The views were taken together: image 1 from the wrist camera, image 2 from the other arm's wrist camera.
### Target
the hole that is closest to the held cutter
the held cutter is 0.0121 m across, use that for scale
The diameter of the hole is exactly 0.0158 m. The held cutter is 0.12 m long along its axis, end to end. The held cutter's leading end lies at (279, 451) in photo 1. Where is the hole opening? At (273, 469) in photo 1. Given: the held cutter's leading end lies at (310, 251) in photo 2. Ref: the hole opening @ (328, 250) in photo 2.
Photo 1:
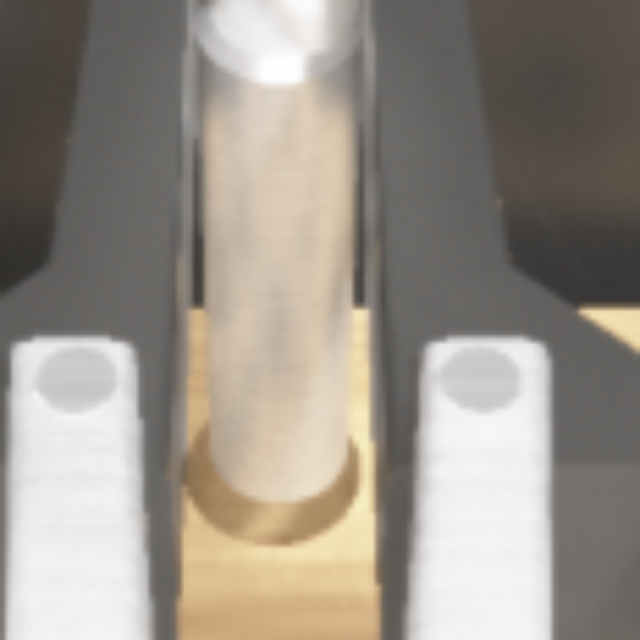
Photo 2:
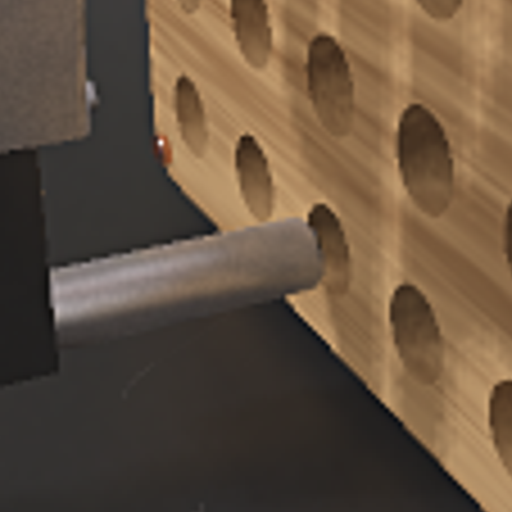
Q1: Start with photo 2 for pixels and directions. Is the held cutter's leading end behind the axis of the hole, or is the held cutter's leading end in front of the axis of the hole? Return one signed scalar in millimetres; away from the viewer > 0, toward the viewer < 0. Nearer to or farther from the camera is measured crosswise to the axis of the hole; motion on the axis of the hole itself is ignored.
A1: +0.3
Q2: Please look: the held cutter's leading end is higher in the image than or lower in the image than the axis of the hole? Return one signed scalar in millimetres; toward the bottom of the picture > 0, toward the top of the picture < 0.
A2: -0.5
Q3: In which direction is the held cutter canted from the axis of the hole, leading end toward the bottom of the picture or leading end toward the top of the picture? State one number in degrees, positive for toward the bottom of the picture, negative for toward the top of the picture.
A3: 0
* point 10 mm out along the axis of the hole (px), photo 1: (273, 401)
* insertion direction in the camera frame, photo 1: [0.00, 0.74, 0.67]
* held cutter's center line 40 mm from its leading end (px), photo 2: (71, 307)
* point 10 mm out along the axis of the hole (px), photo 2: (272, 263)
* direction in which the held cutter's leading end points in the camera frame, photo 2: [0.85, -0.26, 0.45]
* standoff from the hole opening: 3.0 mm
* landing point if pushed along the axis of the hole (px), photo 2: (327, 247)
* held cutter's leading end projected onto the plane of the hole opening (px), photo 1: (279, 471)
